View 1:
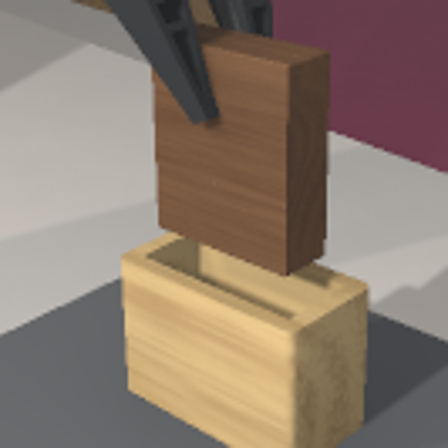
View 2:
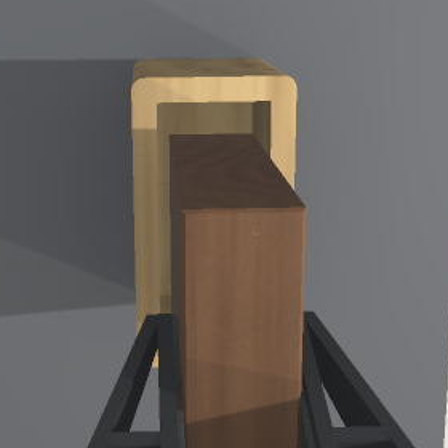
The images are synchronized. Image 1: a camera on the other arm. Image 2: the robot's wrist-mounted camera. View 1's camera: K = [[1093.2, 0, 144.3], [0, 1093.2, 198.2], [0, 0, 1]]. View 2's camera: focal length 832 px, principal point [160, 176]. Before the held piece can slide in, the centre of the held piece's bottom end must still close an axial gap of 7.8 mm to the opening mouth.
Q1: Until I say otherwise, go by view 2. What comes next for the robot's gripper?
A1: It's lined up and straight, so guide it straight in.
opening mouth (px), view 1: [240, 270]
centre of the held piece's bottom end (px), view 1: [239, 241]
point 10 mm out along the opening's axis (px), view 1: [240, 237]
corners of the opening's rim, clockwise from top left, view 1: [142, 255], [199, 228], [345, 285], [288, 319]
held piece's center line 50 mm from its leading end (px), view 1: [237, 67]
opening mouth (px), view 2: [214, 227]
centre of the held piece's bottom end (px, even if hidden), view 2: [210, 245]
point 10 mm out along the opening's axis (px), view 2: [218, 241]
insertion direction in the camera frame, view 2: [-0.02, -0.22, 0.98]
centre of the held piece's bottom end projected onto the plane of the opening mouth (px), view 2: [207, 234]
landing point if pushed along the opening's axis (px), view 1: [239, 266]
